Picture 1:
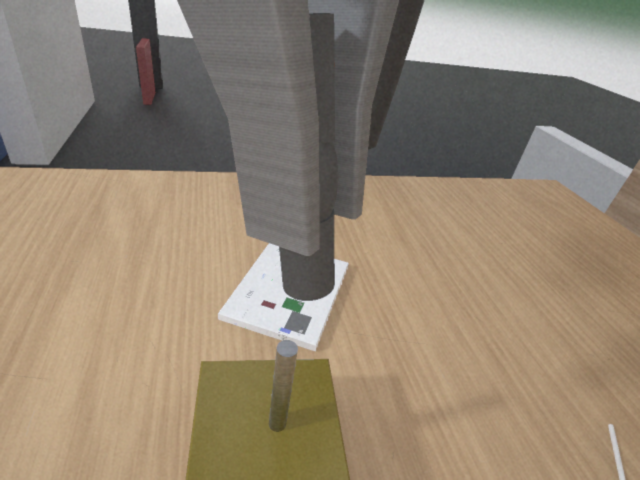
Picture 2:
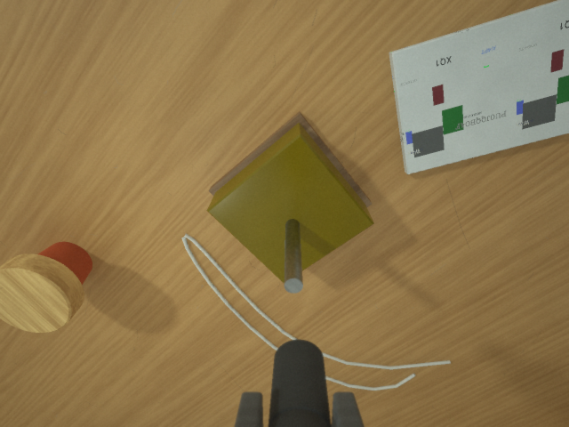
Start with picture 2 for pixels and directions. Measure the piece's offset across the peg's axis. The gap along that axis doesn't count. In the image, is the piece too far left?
No

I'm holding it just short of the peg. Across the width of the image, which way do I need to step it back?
To the left.

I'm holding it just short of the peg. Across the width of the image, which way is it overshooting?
To the right.

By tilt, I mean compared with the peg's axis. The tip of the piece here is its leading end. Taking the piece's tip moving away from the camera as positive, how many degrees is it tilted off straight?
10.3°

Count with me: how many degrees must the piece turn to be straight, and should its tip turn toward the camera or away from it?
10.3 degrees, toward the camera.

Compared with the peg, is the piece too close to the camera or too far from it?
Too far

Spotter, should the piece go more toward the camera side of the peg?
Yes

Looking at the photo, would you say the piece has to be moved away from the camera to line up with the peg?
No
